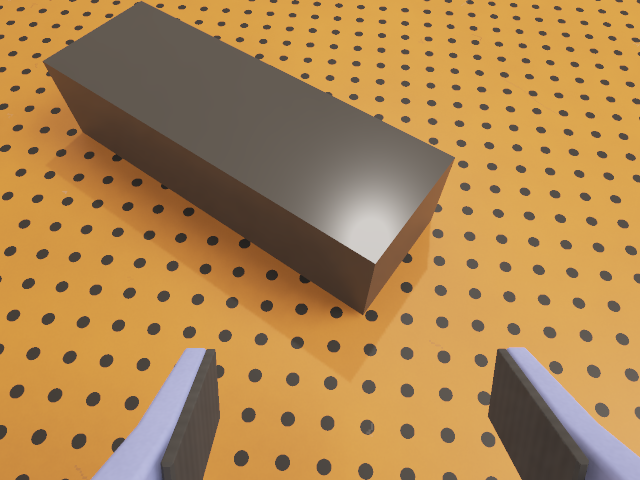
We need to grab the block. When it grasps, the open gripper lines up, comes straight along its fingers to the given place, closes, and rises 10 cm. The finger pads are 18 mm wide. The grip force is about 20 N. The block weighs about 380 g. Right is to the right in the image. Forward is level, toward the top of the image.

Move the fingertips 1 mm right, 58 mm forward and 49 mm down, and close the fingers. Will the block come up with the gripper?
No

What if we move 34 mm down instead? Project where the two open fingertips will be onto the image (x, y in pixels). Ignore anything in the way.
(238, 416) and (452, 415)

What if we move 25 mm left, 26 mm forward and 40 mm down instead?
(169, 334) and (357, 334)

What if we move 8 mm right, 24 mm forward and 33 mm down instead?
(270, 332) and (466, 332)
